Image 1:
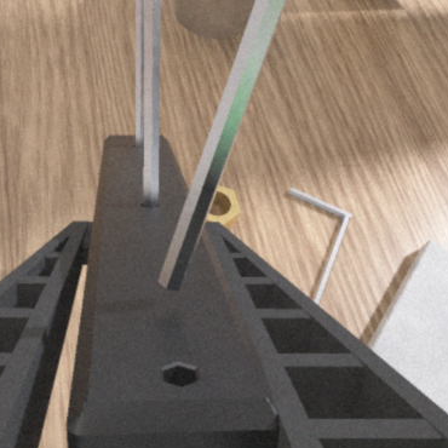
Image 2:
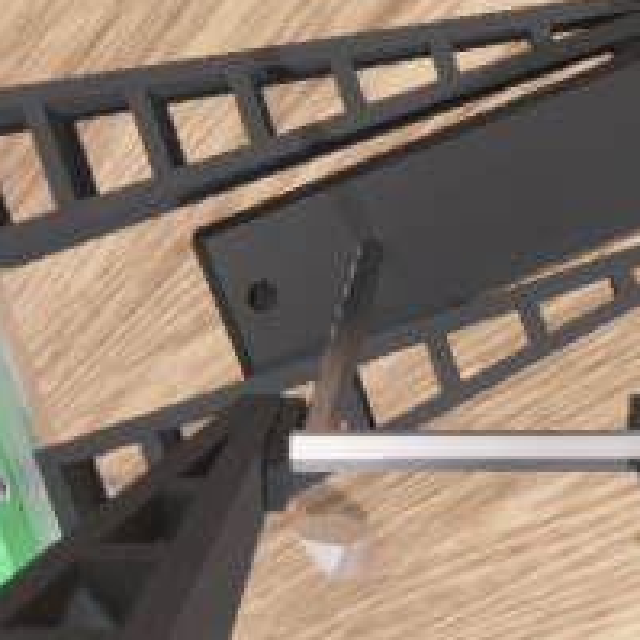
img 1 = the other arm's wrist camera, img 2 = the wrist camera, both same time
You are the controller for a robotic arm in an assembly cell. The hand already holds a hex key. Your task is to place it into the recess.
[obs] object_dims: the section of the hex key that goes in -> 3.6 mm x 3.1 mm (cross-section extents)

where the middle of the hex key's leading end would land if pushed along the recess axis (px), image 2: [373, 251]
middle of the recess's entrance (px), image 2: [261, 295]
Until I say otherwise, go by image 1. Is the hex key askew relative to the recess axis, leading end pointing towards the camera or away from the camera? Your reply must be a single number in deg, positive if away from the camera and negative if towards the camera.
2
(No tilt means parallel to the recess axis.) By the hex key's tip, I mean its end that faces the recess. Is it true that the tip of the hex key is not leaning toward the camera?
Yes
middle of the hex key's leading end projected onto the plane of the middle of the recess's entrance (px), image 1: [169, 303]
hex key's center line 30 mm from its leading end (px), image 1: [245, 72]
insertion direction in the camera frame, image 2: [0.04, -0.04, 1.00]
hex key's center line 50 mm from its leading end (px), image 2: [342, 353]
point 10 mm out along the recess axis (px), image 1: [182, 293]
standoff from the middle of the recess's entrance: 3 mm
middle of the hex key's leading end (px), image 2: [371, 250]
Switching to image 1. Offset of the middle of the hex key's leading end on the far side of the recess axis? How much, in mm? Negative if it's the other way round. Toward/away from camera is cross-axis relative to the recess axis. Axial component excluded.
17
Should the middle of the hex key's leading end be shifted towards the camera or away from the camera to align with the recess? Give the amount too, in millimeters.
towards, 17 mm
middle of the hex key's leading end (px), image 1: [169, 285]
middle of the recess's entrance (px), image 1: [179, 373]
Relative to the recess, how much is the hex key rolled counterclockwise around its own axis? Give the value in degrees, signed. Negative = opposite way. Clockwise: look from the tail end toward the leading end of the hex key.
-22
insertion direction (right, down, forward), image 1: [-0.01, 0.94, 0.34]
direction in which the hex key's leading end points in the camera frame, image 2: [-0.01, -0.32, 0.95]
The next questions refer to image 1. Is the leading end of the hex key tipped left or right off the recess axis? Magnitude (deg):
left, 17°
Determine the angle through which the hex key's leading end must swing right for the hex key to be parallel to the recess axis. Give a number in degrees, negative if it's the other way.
17
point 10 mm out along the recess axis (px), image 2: [246, 292]
